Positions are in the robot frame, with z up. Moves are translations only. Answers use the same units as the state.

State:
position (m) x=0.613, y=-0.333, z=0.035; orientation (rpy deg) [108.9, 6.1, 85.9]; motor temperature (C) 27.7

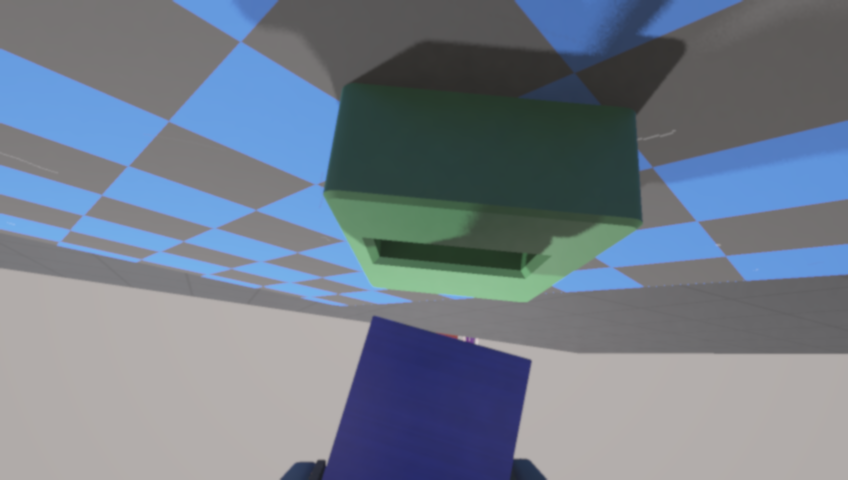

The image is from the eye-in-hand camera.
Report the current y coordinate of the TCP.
-0.333

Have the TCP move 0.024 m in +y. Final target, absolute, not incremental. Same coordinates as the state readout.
x=0.613, y=-0.309, z=0.035

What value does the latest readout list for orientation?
[108.9, 6.1, 85.9]
